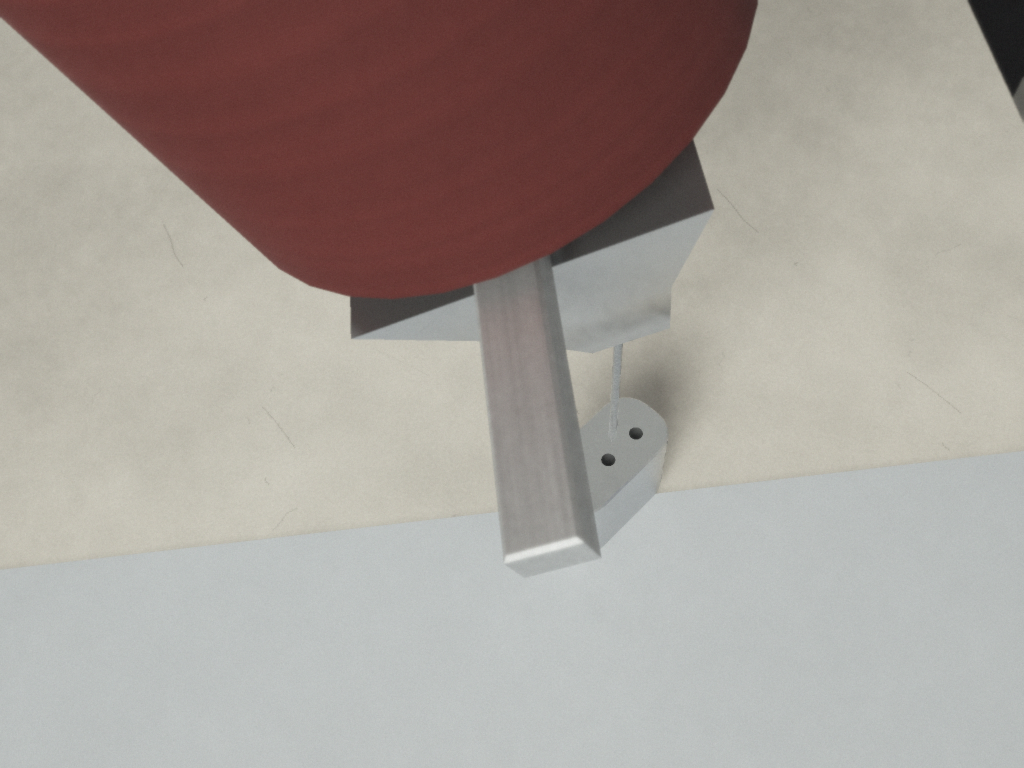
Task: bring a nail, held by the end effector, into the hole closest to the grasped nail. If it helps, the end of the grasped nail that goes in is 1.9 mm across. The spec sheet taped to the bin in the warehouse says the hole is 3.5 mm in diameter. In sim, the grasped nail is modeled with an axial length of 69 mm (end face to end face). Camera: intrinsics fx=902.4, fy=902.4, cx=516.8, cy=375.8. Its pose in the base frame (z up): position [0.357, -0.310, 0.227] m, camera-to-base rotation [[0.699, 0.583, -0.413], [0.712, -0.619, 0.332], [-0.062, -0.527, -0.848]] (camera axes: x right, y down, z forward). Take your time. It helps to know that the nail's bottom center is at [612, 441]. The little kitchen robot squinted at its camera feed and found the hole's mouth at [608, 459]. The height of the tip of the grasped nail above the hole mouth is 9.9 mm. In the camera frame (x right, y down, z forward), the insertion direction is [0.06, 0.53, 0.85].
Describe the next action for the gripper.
Move the nail 0.7 mm left. Then guide it straight in.
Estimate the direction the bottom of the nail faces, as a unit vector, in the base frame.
[0.00, 0.00, -1.00]
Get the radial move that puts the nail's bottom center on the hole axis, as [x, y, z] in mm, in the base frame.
[-0.5, -0.4, 0.0]
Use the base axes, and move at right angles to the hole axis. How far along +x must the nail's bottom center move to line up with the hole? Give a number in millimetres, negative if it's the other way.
-0.5
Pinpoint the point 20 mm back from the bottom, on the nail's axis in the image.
[614, 398]
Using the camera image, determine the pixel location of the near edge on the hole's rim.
[607, 466]
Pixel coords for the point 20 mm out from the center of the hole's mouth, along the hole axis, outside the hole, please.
[610, 420]
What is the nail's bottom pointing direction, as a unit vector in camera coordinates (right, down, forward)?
[0.06, 0.53, 0.85]
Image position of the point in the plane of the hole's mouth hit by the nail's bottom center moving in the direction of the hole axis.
[611, 460]
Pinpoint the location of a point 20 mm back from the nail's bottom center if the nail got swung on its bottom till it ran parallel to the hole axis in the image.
[614, 398]
